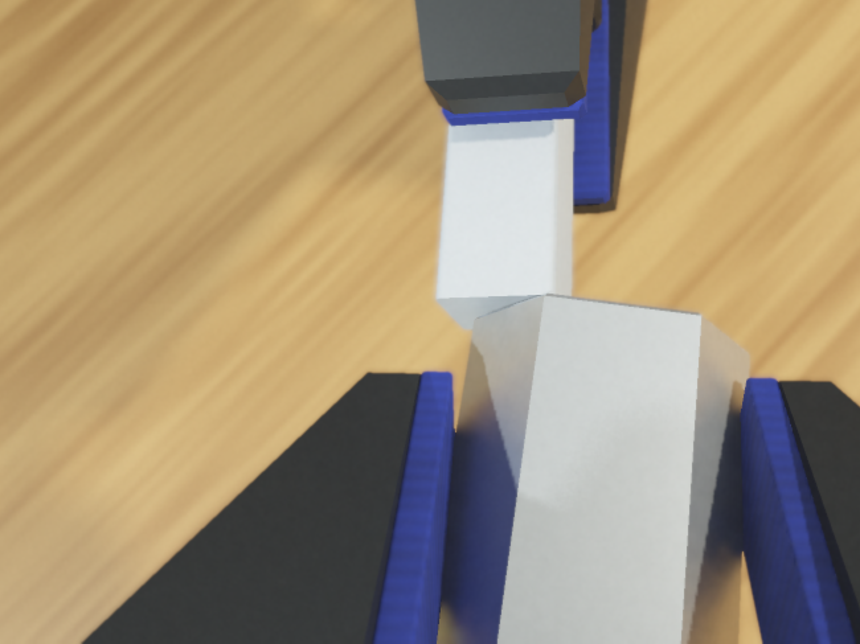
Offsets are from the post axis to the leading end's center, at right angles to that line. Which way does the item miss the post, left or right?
right
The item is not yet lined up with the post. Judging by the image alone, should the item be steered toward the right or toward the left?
Toward the left
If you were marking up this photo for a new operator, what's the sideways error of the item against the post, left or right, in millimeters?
Right, 8.5 mm
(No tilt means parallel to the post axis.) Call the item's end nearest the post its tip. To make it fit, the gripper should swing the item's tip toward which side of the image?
Left
